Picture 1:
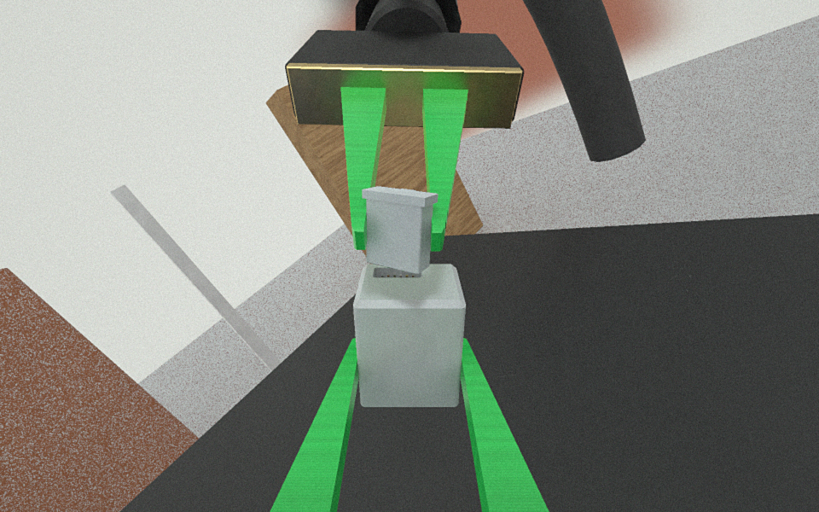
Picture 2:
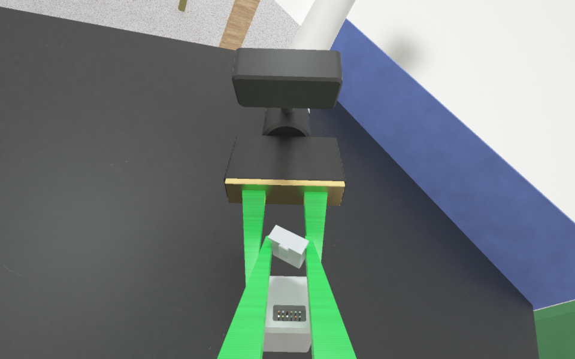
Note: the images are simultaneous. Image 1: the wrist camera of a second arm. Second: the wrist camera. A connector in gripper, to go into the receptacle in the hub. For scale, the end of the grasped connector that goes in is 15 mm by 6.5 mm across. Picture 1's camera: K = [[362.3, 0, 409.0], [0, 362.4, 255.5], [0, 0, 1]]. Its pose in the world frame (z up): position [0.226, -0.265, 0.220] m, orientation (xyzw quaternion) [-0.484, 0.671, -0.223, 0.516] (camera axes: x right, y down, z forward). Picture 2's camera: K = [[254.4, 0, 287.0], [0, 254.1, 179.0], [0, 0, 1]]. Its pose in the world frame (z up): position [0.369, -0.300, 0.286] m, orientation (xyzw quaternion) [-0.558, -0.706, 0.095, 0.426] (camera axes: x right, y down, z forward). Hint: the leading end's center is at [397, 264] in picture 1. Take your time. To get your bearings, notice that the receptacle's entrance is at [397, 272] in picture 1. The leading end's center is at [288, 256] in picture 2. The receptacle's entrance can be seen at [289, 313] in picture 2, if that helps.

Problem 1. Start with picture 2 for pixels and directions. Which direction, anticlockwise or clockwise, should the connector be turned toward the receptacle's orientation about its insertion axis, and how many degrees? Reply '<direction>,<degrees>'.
anticlockwise,28
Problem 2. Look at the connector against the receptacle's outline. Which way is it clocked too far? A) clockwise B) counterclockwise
A
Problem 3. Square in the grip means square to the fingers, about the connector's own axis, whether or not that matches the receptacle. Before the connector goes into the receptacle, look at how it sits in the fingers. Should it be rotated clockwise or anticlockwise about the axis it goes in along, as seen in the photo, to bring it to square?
It should be rotated anticlockwise.
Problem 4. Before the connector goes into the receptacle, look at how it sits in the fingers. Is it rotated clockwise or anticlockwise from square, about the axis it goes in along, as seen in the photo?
It's rotated clockwise from square.
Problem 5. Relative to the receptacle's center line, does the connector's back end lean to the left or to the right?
left
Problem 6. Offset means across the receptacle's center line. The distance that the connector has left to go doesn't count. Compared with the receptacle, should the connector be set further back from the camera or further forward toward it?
Further forward
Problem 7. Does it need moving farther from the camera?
No.
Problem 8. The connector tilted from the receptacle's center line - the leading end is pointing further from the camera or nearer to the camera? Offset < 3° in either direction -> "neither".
further
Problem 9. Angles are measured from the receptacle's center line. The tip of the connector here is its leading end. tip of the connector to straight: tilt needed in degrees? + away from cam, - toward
-6°
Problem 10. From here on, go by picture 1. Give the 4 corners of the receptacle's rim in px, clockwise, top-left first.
[374, 267], [421, 267], [422, 277], [372, 277]
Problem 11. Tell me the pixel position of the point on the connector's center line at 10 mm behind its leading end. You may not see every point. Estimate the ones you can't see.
[398, 226]
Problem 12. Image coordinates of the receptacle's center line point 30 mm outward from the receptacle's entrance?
[396, 179]
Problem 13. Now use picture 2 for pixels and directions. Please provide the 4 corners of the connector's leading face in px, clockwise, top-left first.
[278, 243], [305, 257], [299, 269], [272, 254]
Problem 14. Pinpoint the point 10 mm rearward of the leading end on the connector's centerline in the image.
[288, 247]
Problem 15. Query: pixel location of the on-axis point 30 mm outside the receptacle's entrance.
[291, 286]
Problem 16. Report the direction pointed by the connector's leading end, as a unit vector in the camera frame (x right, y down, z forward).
[0.02, 0.64, 0.77]
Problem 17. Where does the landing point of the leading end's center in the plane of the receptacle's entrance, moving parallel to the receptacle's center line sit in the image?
[288, 268]
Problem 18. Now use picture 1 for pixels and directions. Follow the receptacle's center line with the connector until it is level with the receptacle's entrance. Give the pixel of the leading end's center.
[398, 309]
